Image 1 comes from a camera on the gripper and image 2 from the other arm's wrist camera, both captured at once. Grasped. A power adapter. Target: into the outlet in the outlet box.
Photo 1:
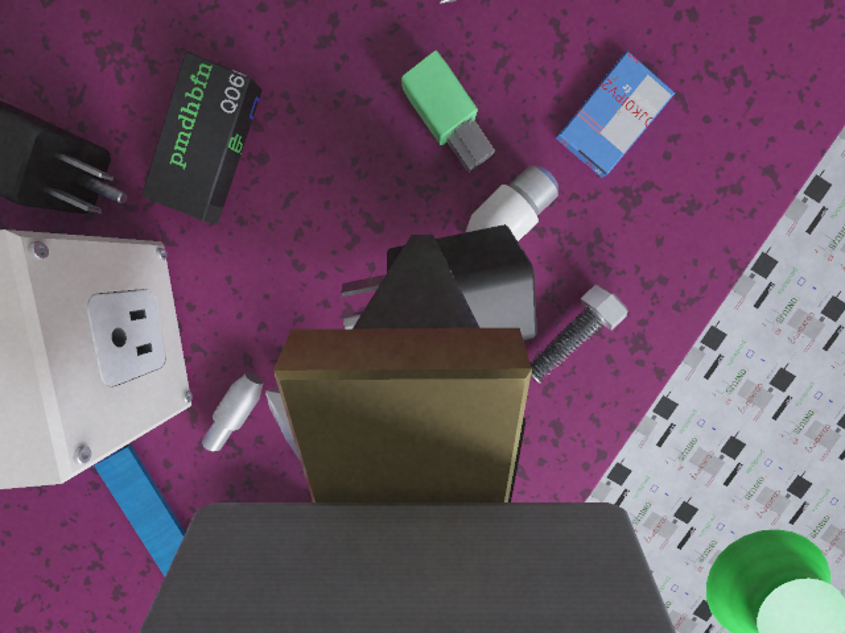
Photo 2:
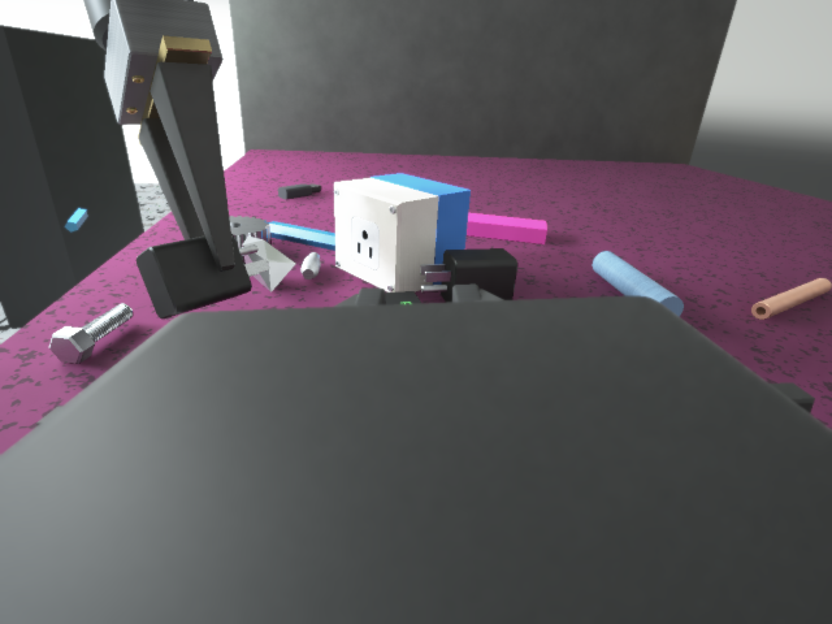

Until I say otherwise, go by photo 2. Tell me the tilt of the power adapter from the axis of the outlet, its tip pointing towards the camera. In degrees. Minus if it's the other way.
-5
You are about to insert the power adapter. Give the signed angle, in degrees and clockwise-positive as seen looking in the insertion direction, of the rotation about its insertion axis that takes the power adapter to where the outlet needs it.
+28°
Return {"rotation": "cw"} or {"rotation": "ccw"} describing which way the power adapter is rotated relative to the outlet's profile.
{"rotation": "ccw"}
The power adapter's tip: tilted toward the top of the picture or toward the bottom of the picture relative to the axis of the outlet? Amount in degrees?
Up, 2 deg
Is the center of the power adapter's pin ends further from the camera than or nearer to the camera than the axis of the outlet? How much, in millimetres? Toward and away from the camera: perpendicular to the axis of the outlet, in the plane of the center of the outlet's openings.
Nearer, 2.4 mm
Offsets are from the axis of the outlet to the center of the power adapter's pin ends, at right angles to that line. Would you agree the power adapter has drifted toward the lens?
Yes
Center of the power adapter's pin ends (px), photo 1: (346, 314)
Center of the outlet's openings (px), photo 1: (131, 334)
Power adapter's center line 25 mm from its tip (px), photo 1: (419, 299)
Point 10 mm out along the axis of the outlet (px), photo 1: (159, 331)
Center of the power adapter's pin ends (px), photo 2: (259, 258)
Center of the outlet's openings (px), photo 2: (364, 243)
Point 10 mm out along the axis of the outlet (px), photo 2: (353, 246)
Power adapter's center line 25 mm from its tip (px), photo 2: (219, 268)
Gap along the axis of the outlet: 77.4 mm
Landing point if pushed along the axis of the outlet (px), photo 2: (365, 235)
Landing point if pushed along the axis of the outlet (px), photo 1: (119, 336)
